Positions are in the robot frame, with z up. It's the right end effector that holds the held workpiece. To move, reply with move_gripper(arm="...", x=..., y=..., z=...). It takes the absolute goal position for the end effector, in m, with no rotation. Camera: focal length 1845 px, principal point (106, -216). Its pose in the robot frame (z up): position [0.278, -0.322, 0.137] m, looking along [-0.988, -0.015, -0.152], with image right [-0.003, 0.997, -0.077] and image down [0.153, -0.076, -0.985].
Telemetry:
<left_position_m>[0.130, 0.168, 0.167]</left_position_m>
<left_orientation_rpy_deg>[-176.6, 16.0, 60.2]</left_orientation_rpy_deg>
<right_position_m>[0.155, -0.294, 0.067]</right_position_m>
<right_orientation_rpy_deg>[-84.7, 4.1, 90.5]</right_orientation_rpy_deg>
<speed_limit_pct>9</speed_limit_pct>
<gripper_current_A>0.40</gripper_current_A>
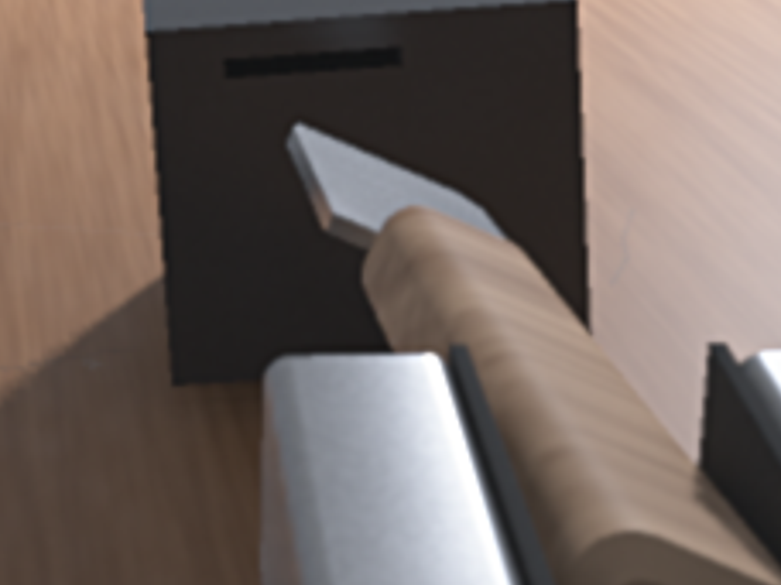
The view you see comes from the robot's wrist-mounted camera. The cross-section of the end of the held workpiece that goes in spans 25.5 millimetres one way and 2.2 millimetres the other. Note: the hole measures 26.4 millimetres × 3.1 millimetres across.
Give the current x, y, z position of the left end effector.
[0.130, 0.168, 0.167]

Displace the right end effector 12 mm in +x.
move_gripper(arm="right", x=0.167, y=-0.294, z=0.067)

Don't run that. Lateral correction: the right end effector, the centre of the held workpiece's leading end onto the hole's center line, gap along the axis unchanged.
move_gripper(arm="right", x=0.155, y=-0.298, z=0.070)
